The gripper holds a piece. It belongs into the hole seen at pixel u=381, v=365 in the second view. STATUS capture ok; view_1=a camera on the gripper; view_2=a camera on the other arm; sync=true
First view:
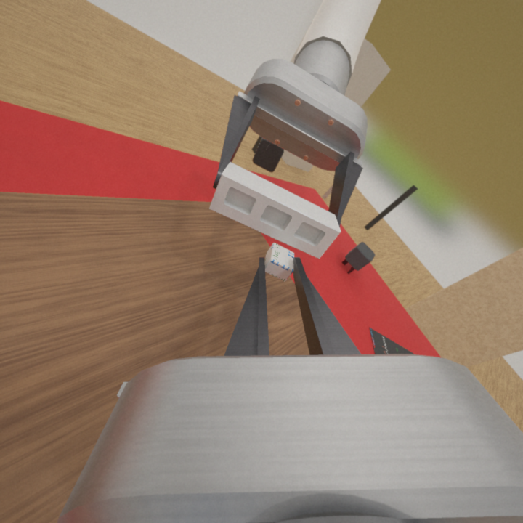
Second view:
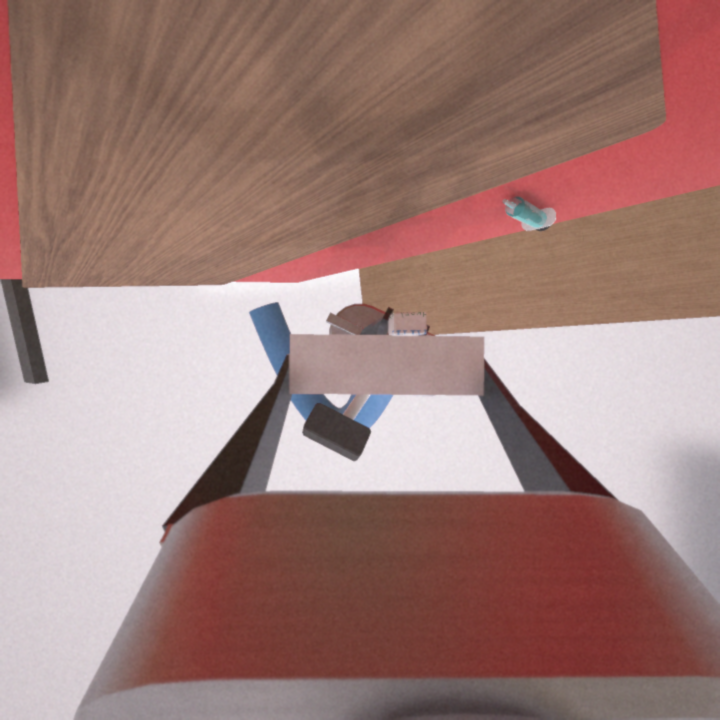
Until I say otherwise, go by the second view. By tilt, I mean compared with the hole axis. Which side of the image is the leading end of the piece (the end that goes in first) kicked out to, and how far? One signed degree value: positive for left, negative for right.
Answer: -3°
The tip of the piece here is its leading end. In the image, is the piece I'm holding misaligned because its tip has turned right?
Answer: Yes
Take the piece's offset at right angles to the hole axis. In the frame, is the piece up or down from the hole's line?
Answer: It's up from the line in the frame.
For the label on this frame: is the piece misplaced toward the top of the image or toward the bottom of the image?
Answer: Top
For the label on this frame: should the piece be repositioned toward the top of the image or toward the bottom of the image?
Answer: Bottom
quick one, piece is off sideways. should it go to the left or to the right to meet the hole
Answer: to the left
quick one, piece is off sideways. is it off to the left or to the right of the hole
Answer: to the right
